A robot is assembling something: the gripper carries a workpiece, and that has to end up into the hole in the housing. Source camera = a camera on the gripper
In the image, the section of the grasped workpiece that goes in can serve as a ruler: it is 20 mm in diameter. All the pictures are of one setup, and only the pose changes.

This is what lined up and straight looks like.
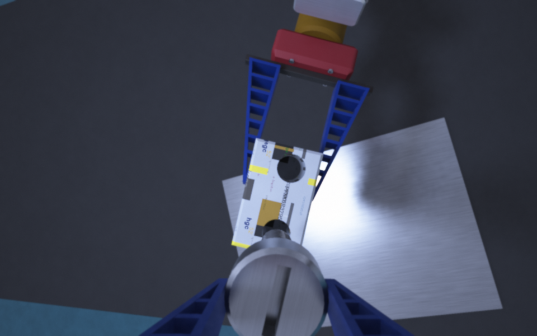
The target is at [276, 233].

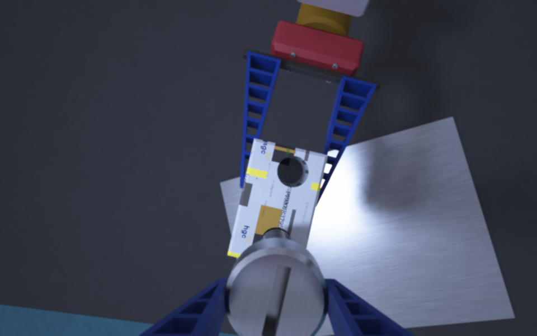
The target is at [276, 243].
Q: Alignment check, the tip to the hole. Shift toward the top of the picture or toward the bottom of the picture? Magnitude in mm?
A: Down, 1.9 mm

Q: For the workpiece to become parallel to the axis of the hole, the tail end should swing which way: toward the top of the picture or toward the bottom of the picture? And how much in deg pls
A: 0 degrees

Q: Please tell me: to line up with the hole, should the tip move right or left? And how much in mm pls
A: 0.0 mm

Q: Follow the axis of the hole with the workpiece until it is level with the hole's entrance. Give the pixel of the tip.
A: [276, 240]

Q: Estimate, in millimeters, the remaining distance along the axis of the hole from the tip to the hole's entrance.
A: Unclear from nearly end-on: roughly 0 to 21 mm. A look from the side would settle it.

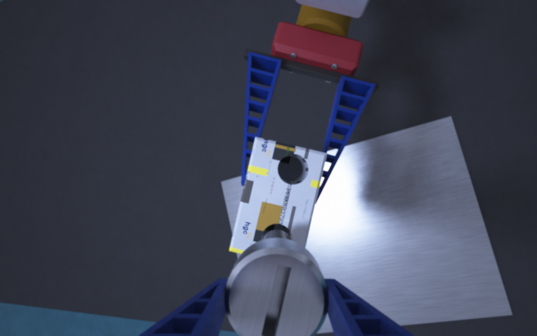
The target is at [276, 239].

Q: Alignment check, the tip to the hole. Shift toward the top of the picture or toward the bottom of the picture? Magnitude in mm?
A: Down, 0.2 mm

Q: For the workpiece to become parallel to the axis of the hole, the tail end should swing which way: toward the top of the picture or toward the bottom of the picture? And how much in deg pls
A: 0 degrees

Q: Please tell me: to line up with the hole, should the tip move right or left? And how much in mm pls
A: 0.0 mm

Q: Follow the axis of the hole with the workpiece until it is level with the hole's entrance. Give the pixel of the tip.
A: [276, 238]

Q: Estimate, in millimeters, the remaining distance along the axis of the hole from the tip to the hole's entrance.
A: Unclear from nearly end-on: roughly 3 to 27 mm. A look from the side would settle it.

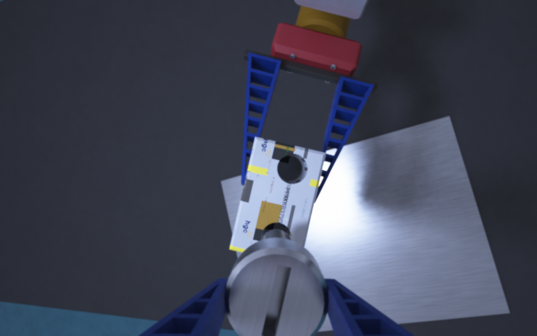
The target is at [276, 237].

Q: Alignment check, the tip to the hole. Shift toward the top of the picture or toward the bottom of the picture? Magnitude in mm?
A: Down, 0.1 mm

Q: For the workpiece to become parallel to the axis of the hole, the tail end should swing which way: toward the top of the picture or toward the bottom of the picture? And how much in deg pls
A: 0 degrees

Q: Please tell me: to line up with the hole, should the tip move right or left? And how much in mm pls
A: Right, 0.1 mm

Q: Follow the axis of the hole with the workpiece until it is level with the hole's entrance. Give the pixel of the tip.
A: [276, 237]

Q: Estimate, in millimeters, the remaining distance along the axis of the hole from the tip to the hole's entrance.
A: Unclear from nearly end-on: roughly 5 to 30 mm. A look from the side would settle it.

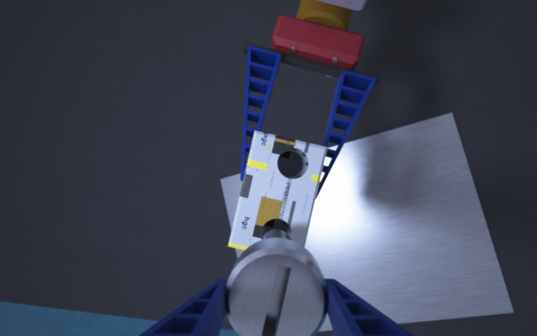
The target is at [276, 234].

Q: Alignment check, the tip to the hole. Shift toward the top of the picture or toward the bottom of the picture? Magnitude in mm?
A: Up, 3.4 mm

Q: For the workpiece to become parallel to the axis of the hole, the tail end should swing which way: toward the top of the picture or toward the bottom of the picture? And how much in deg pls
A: 0 degrees

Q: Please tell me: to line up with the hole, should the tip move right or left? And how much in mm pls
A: Right, 0.2 mm

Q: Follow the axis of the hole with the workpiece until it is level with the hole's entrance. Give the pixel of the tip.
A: [276, 239]

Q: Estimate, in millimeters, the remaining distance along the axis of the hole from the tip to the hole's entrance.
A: Unclear from nearly end-on: roughly 0 to 24 mm. A look from the side would settle it.

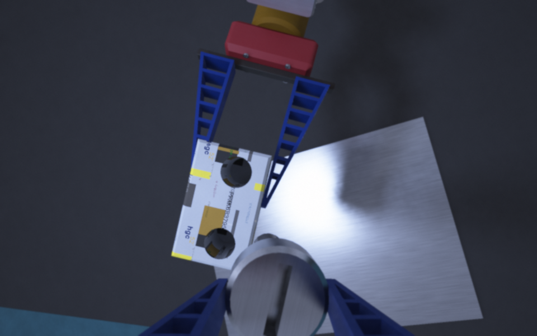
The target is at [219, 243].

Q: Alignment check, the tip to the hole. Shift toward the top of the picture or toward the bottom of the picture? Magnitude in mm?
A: Up, 0.2 mm

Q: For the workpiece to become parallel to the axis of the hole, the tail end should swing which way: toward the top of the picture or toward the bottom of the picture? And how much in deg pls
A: Down, 2 degrees

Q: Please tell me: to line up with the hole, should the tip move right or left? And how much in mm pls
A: Left, 31.7 mm

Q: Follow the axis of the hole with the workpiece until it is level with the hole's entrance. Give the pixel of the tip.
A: [268, 244]

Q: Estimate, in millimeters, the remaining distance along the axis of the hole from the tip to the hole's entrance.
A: 12.5 mm

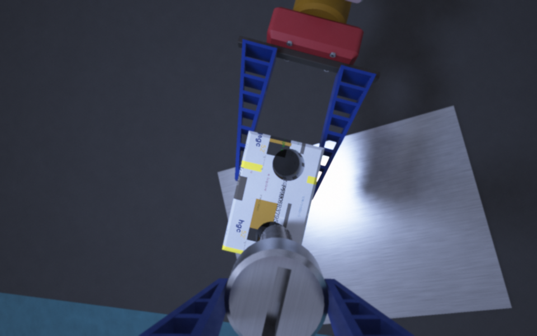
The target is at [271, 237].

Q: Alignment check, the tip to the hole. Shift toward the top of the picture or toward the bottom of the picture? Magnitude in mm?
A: Down, 0.7 mm

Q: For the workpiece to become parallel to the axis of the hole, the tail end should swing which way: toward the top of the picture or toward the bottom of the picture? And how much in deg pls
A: 0 degrees

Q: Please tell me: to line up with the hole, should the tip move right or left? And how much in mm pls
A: Left, 3.0 mm

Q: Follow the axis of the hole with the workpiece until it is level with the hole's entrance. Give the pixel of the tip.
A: [276, 236]

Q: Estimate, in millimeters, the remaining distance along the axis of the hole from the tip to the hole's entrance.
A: Unclear from nearly end-on: roughly 0 to 18 mm. A look from the side would settle it.
